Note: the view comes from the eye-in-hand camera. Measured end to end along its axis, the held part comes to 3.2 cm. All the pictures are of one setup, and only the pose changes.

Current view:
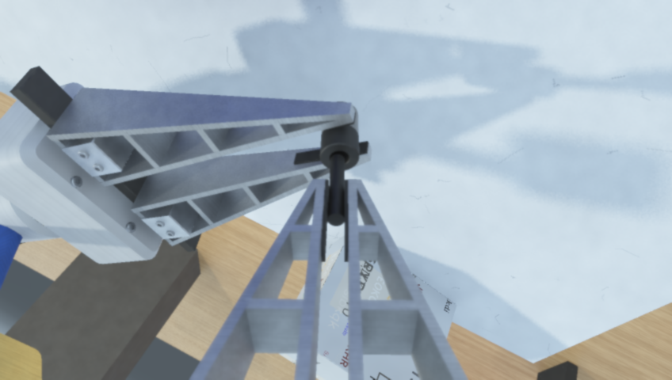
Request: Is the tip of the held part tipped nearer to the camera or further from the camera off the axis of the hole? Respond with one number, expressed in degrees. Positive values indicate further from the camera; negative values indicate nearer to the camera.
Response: 10.9
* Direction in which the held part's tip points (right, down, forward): [0.02, -0.62, 0.79]

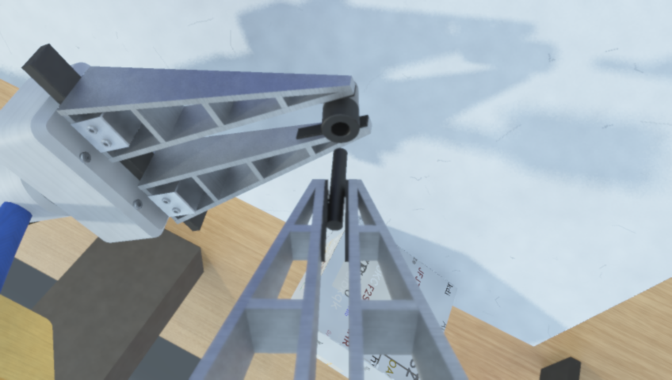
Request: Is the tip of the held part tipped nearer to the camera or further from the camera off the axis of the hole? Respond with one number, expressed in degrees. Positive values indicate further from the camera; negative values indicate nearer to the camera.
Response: 0.0
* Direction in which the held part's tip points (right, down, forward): [0.06, -0.75, 0.65]

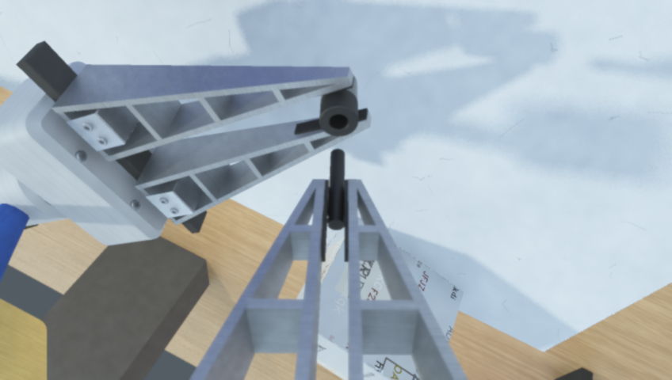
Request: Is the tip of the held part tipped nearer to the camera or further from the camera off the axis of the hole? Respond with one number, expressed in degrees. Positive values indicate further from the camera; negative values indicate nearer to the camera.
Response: 0.0
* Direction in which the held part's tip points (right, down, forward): [0.02, -0.74, 0.67]

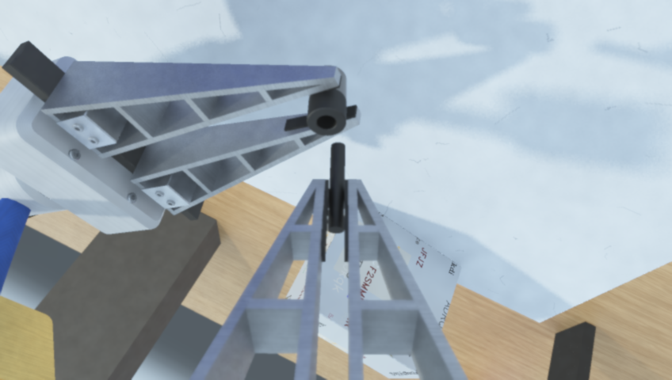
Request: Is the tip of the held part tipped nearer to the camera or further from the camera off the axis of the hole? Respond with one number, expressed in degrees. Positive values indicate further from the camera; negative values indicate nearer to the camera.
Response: -7.5
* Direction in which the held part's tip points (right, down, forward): [0.03, -0.87, 0.49]

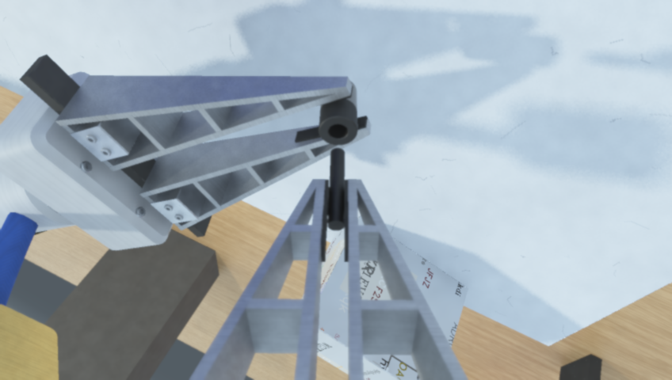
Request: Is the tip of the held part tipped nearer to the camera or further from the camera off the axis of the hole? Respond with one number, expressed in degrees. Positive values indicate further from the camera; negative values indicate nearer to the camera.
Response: 0.0
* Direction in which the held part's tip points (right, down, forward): [0.02, -0.76, 0.66]

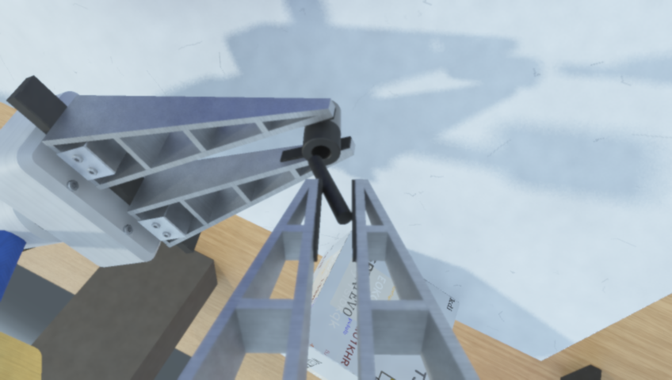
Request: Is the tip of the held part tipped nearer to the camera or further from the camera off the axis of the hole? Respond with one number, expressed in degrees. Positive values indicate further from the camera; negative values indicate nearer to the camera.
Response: 11.1
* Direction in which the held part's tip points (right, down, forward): [-0.32, -0.59, 0.74]

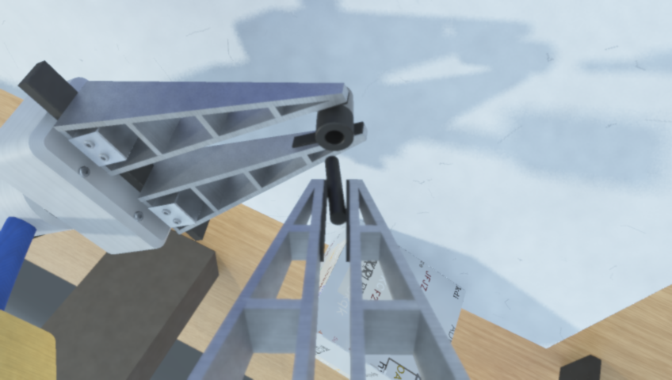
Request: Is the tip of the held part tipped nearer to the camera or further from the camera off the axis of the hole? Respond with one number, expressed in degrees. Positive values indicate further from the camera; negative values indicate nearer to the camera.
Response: 12.9
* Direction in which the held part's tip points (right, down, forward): [-0.07, -0.59, 0.80]

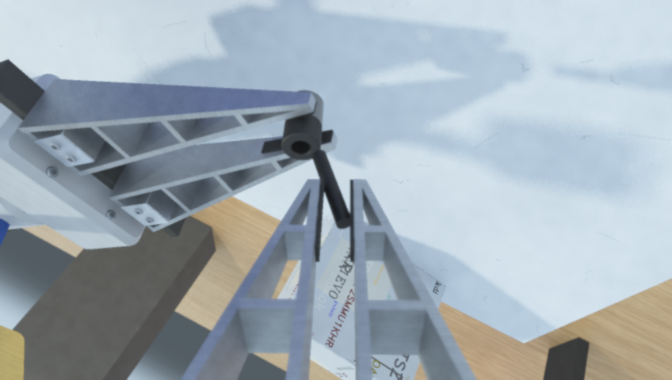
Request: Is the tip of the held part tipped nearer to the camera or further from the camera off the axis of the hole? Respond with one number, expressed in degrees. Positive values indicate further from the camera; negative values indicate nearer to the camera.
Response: 6.8
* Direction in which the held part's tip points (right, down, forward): [-0.27, -0.71, 0.65]
